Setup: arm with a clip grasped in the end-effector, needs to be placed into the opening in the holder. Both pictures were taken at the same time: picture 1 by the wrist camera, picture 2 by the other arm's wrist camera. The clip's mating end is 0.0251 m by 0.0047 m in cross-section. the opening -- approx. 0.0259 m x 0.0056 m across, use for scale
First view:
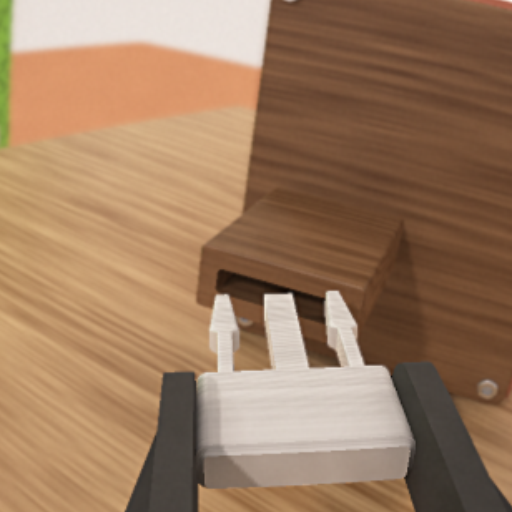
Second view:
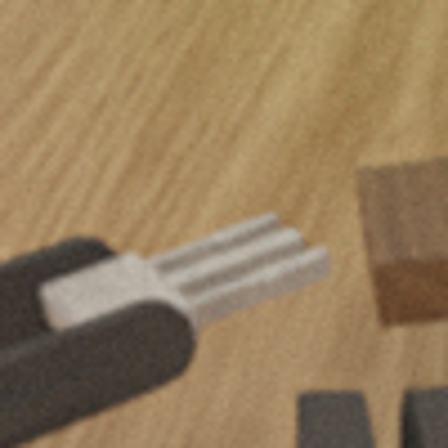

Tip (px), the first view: [277, 304]
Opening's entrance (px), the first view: [275, 297]
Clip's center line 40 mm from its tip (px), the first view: [303, 444]
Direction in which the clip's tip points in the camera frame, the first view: [-0.02, -0.48, 0.88]
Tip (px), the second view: [301, 243]
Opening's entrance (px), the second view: [366, 245]
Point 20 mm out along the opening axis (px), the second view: [257, 259]
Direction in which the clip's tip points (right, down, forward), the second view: [0.89, -0.34, 0.29]
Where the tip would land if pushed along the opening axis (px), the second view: [366, 234]
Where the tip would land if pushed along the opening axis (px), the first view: [296, 281]
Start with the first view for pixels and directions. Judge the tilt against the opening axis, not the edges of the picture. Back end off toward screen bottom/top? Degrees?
Toward screen bottom, 3°
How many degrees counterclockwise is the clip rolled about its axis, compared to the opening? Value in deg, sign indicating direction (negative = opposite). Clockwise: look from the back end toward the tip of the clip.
8
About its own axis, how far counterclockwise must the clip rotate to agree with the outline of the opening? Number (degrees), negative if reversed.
-8
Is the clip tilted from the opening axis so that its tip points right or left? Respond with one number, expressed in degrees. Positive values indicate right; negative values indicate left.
-24
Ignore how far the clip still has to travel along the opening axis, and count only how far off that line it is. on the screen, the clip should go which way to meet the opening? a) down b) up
a
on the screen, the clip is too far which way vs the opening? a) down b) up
b
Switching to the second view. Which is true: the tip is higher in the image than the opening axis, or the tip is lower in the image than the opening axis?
Higher
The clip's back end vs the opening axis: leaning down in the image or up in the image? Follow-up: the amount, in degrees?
Down, 13°
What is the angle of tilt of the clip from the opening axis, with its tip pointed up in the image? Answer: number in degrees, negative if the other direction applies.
13
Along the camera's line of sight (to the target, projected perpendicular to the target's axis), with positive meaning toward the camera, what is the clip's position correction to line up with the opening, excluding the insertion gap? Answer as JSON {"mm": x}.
{"mm": -5.6}
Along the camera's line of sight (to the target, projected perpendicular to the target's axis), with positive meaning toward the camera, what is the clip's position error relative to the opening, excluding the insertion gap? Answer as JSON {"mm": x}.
{"mm": 5.6}
